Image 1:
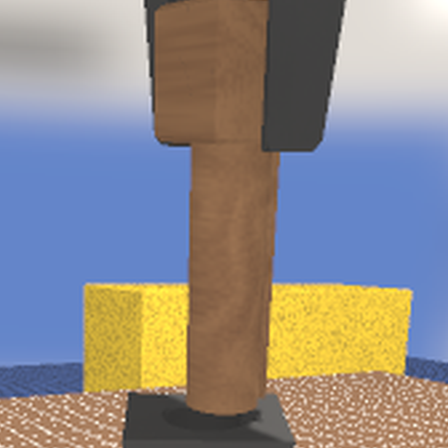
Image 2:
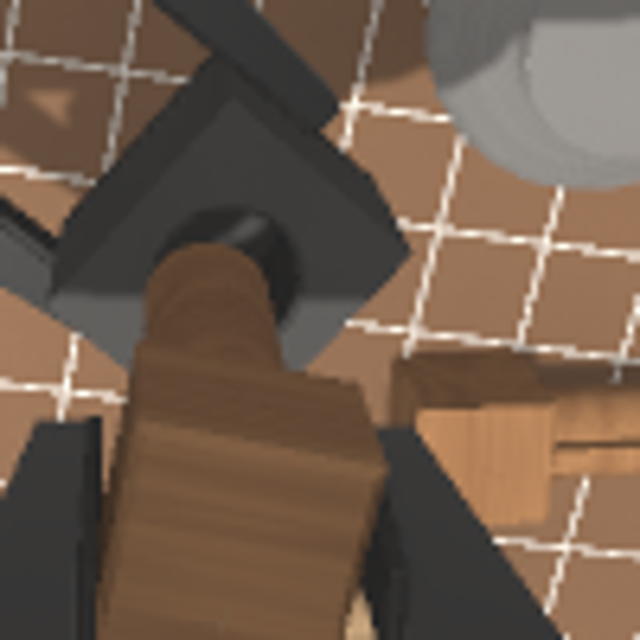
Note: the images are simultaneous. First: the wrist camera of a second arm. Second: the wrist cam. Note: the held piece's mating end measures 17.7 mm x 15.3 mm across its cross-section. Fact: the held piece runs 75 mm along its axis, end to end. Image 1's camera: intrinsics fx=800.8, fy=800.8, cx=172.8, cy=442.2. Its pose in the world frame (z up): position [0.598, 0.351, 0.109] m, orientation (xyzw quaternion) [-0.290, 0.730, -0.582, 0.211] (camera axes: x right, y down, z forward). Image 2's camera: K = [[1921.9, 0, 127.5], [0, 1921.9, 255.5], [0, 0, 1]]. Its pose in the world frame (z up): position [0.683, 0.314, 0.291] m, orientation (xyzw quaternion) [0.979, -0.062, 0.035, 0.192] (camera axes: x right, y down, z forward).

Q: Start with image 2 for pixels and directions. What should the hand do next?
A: Turn the held piece 29° clockwise, as seen from its back end. Move the held piece 3.1 mm right and 1.5 mm closer to the camera. Then guide it straight in.
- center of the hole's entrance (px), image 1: [205, 415]
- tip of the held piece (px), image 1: [221, 402]
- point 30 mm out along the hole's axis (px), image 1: [209, 275]
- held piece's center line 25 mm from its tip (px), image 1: [226, 285]
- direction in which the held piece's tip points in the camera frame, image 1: [-0.01, 0.93, 0.37]
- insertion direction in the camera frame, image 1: [-0.01, 0.93, 0.37]
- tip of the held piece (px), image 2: [206, 303]
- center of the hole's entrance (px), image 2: [229, 280]
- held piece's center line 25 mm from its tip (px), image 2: [214, 370]
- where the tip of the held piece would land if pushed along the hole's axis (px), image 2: [205, 295]
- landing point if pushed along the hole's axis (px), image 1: [221, 416]
